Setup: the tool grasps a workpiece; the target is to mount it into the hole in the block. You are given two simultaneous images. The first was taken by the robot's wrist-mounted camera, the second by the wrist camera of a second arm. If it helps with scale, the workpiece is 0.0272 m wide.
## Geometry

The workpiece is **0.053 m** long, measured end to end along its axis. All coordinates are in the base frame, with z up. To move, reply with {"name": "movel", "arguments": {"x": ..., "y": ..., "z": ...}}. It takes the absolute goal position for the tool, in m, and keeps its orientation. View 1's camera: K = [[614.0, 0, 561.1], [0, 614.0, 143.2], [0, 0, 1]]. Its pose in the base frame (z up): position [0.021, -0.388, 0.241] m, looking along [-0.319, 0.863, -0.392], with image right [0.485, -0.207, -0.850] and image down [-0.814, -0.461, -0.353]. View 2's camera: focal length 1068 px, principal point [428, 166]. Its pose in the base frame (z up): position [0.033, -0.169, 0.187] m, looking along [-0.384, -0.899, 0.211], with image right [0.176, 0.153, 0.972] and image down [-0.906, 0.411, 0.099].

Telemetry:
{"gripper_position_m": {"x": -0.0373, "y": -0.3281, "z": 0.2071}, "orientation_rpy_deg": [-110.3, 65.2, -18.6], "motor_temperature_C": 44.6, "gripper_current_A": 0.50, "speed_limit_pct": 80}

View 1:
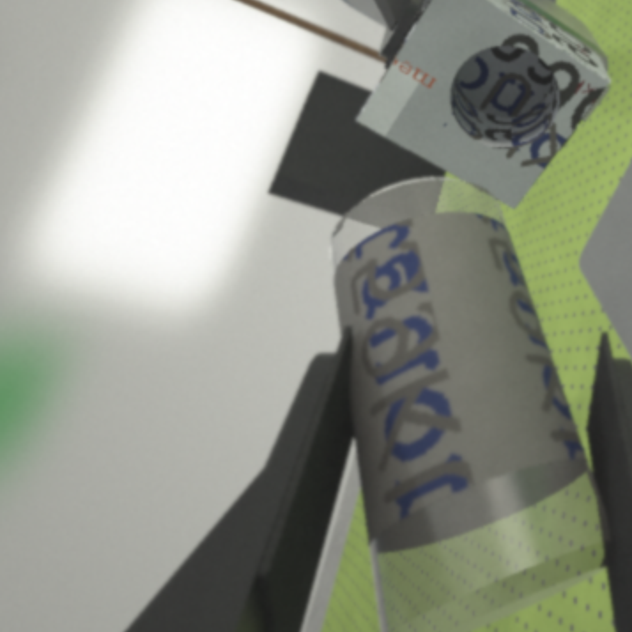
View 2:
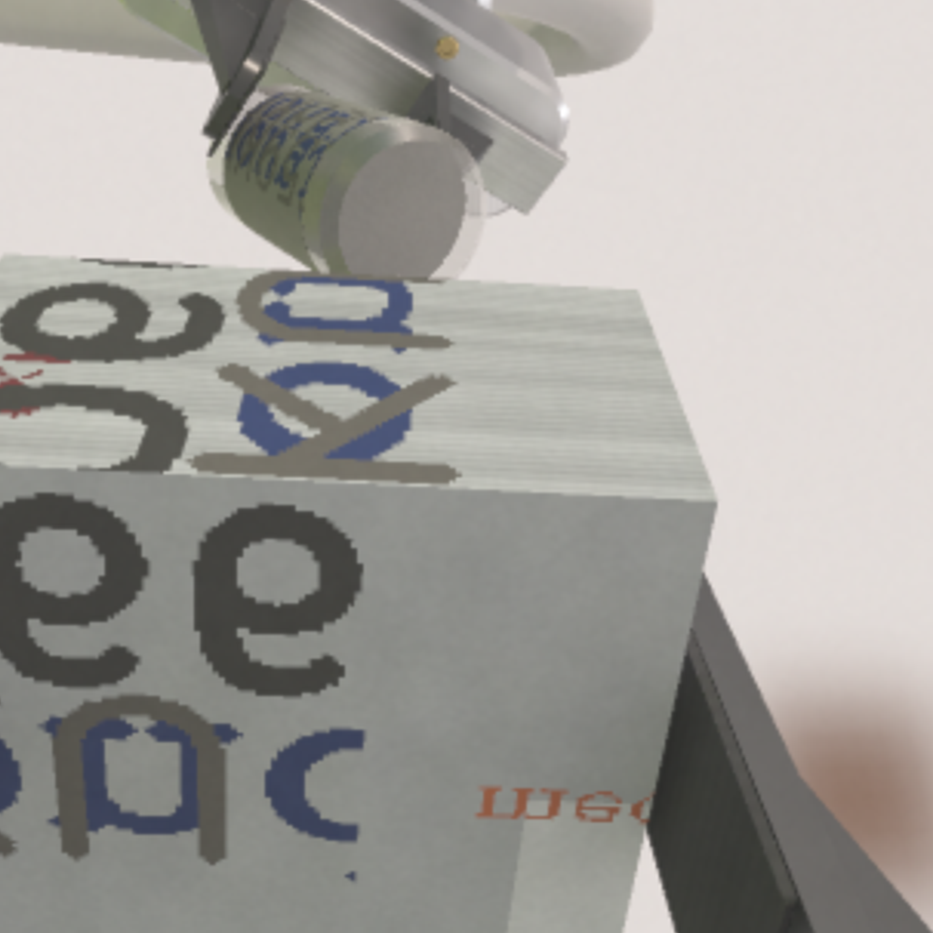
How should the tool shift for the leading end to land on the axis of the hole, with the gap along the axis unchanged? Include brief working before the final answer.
Now at {"x": -0.0373, "y": -0.3281, "z": 0.2071}
Move by {"x": 0.0055, "y": -0.0019, "z": -0.0131}
x: -0.0373 + 0.0055 = -0.0318
y: -0.3281 - 0.0019 = -0.3300
z: 0.2071 - 0.0131 = 0.1940
Answer: {"name": "movel", "arguments": {"x": -0.0318, "y": -0.3300, "z": 0.1940}}
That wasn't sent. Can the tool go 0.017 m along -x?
{"name": "movel", "arguments": {"x": -0.0543, "y": -0.3281, "z": 0.2071}}
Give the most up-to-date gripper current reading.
0.50 A
